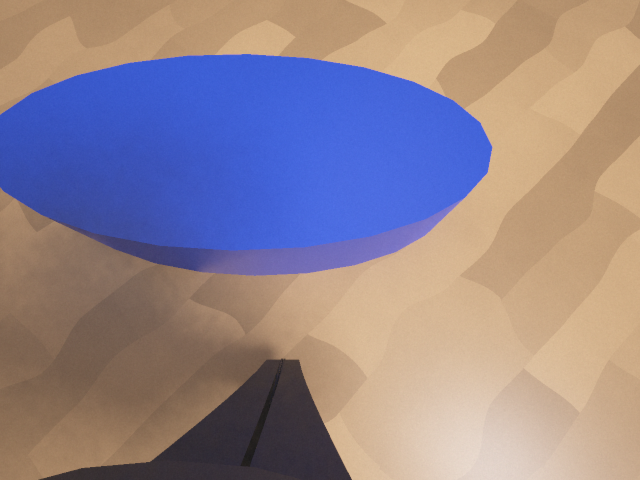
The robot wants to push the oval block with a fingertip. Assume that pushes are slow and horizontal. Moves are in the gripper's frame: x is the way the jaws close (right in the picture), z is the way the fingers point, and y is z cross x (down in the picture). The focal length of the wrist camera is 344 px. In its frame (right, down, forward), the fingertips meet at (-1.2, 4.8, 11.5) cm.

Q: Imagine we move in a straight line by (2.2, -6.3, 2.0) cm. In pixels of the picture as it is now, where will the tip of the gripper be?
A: (344, 201)

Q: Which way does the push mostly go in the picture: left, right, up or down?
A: up

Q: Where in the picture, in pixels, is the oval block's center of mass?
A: (251, 172)

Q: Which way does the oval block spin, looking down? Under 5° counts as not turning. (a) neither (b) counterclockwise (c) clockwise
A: b

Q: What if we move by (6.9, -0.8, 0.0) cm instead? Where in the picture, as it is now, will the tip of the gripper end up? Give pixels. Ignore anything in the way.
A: (486, 359)

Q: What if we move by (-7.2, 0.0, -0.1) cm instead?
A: (62, 385)

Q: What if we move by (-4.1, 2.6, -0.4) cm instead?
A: (154, 468)

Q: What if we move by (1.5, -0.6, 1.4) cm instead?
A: (327, 350)
